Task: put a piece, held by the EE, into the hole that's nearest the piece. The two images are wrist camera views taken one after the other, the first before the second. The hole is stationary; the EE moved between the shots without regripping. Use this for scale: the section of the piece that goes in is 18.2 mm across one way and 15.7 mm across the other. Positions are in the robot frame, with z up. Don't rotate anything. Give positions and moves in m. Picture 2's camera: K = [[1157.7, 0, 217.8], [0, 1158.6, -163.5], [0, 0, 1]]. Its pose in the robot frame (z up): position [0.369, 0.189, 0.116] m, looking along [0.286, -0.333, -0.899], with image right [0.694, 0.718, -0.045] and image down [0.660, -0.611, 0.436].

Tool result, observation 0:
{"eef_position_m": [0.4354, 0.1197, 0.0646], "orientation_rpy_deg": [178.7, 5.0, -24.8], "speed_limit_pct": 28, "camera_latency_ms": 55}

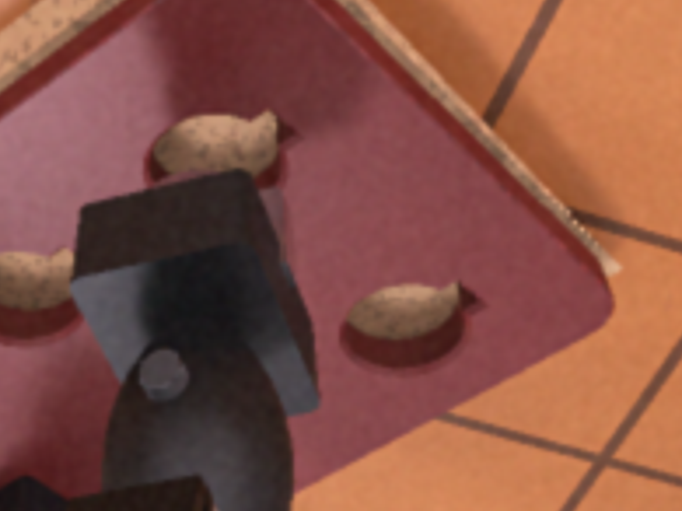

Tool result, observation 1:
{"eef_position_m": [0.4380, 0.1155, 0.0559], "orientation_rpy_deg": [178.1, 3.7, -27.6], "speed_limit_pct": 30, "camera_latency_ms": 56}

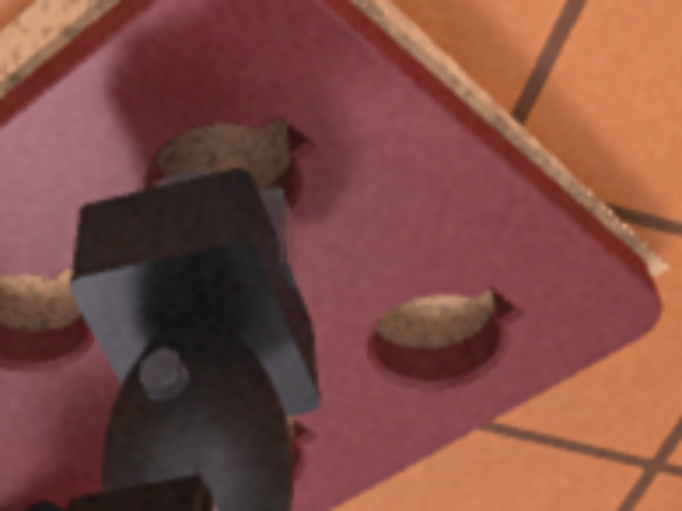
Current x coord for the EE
0.4380
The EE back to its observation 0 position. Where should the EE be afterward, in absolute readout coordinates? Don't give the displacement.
[0.4354, 0.1197, 0.0646]
